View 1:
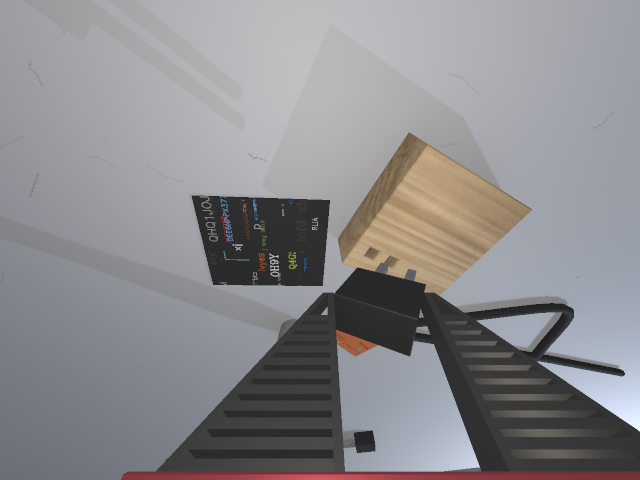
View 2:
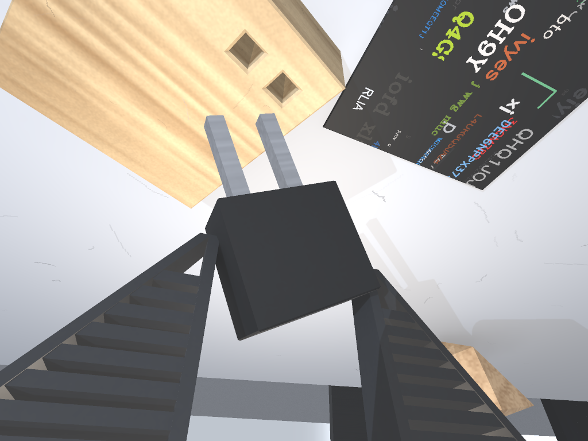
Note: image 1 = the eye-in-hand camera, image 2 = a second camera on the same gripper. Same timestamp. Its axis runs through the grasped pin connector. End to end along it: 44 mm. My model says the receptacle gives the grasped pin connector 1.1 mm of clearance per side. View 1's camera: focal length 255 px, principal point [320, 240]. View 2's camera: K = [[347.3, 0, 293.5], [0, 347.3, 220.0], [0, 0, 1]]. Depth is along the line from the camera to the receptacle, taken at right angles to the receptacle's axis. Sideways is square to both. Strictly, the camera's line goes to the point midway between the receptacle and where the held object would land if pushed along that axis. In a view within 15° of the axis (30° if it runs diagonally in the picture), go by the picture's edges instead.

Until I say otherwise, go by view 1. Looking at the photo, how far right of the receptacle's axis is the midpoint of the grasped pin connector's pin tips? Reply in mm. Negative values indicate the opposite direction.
+5
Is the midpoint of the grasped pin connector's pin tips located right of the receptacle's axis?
yes
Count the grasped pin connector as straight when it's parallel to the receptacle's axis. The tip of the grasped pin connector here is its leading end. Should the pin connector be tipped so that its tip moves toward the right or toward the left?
Its tip should move toward the left.
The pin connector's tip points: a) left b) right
b
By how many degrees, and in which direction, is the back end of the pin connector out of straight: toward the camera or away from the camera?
27°, toward the camera
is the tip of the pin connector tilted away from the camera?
yes
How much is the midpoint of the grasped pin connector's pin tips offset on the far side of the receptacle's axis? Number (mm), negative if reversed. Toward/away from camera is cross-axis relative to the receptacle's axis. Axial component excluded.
-3
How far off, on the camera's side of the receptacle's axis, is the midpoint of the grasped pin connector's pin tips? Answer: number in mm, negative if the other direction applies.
+3
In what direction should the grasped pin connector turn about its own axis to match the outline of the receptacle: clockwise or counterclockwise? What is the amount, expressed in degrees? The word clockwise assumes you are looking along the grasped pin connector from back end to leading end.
28° clockwise
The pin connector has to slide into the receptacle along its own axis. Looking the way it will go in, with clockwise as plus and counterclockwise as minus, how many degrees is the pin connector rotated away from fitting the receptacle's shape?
-28°
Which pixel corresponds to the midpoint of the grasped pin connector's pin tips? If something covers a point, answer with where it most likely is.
[397, 270]
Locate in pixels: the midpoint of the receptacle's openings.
[381, 258]
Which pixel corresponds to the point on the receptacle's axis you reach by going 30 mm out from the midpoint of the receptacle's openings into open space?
[399, 304]
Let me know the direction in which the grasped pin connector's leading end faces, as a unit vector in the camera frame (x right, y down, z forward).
[0.45, -0.27, 0.85]
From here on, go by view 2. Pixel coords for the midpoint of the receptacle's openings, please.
[265, 72]
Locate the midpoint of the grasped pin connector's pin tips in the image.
[240, 119]
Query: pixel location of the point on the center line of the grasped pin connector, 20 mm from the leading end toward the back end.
[269, 200]
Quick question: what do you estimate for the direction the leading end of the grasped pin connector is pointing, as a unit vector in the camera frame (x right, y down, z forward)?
[-0.34, -0.90, 0.27]
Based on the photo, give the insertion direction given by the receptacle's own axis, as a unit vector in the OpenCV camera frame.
[0.03, -0.74, 0.67]
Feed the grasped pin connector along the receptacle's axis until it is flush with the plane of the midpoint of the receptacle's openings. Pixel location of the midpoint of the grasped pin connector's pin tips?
[248, 86]
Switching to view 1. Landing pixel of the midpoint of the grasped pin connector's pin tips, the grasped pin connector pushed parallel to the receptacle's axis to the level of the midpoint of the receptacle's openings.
[388, 250]
